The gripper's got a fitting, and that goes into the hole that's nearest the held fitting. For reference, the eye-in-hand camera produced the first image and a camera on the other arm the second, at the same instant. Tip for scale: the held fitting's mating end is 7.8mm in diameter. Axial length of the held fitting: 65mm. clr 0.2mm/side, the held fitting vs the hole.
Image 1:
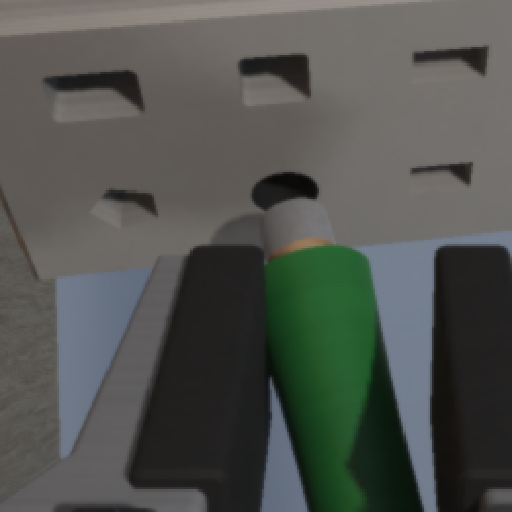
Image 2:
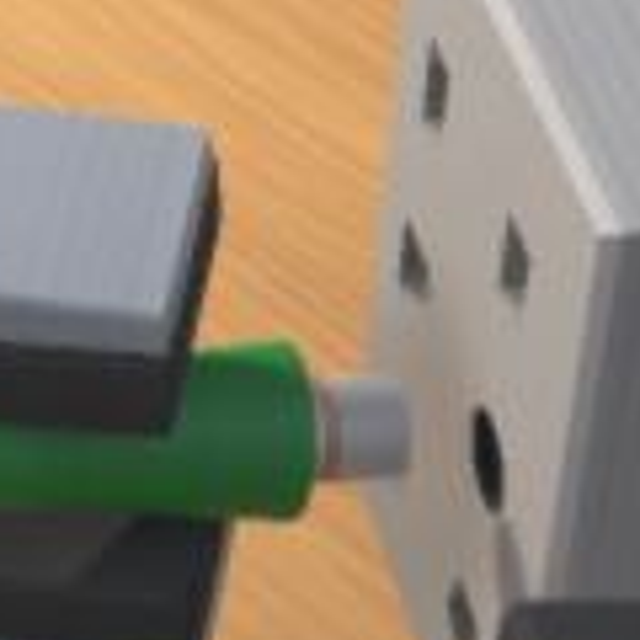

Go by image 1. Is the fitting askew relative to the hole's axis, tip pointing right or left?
left

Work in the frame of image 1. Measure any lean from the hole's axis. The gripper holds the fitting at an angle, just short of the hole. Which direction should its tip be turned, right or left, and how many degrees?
Right, 8 degrees

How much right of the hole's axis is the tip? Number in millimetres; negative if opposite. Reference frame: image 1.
0.6

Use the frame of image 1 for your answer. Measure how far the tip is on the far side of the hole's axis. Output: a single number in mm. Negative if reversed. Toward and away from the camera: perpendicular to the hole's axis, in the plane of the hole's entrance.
-3.8

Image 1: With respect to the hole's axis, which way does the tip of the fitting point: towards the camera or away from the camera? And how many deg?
1 degree towards
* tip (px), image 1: (292, 218)
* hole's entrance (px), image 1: (285, 193)
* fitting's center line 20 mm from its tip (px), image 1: (333, 381)
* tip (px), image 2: (393, 427)
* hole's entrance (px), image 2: (487, 459)
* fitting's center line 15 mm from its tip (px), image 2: (203, 432)
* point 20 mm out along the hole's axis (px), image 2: (227, 490)
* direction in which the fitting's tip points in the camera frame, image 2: [0.98, 0.01, 0.21]
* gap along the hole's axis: 6.3 mm
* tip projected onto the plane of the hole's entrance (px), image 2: (473, 418)
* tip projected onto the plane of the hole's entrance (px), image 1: (288, 173)
